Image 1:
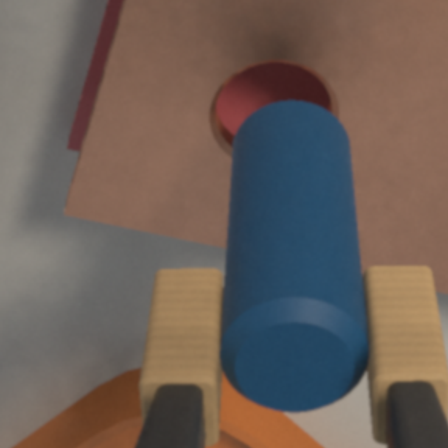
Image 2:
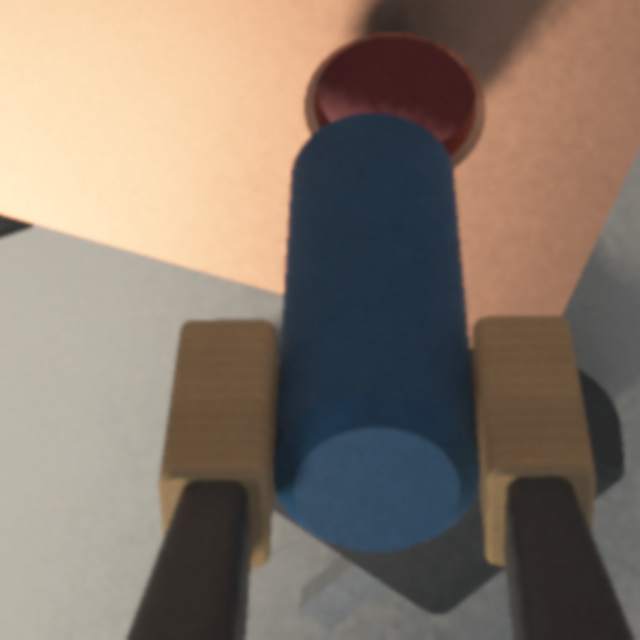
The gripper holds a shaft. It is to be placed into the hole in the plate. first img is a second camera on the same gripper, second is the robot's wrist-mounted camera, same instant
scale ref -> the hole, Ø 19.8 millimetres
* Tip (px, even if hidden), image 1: [291, 143]
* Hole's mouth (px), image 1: [274, 116]
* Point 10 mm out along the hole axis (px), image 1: [278, 151]
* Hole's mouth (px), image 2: [394, 110]
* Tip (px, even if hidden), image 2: [372, 171]
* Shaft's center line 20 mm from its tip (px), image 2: [374, 287]
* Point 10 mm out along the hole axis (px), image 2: [391, 160]
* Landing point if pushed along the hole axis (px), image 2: [376, 120]
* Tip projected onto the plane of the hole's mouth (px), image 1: [287, 108]

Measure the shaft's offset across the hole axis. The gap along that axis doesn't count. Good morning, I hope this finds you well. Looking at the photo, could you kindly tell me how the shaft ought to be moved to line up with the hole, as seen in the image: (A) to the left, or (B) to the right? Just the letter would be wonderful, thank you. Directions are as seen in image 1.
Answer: A

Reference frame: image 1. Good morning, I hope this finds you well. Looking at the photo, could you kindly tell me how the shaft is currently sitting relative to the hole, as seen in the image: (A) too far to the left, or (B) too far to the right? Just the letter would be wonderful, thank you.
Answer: B

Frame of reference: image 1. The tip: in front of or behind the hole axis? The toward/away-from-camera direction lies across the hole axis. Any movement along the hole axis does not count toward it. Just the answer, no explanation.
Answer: In front

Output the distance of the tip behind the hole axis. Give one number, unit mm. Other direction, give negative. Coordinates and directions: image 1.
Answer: -1

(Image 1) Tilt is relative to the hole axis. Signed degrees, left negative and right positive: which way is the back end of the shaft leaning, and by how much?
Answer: -3°
